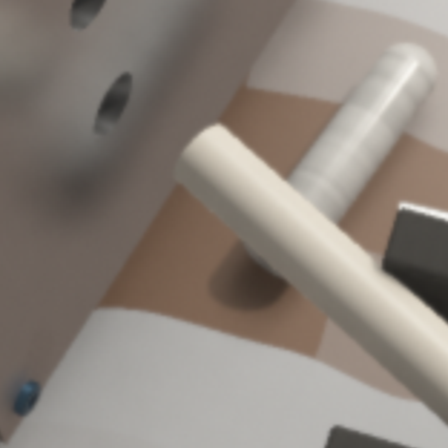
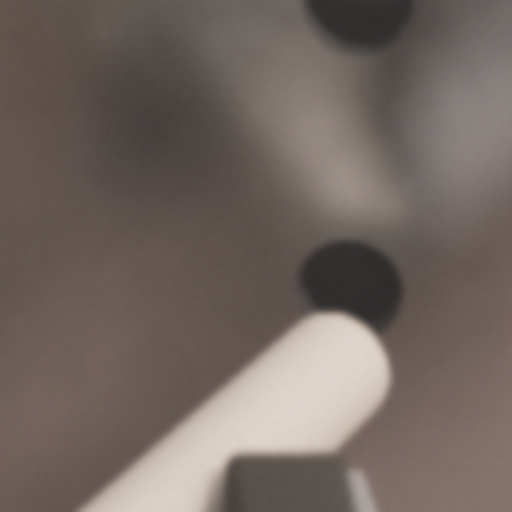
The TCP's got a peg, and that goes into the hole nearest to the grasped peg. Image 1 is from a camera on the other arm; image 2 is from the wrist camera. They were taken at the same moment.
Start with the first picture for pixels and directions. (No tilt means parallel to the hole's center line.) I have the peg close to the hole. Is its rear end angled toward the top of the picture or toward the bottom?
Bottom

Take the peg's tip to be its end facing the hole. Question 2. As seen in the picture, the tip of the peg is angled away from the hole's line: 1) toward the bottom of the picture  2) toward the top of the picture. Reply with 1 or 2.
2

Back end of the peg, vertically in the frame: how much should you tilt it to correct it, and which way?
14.4°, up

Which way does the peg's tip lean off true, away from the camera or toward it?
Away

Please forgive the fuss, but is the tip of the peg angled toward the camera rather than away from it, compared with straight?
No

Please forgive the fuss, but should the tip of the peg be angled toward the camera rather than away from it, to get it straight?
Yes

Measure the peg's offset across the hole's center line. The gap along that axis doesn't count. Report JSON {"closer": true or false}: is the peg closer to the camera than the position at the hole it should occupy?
{"closer": false}
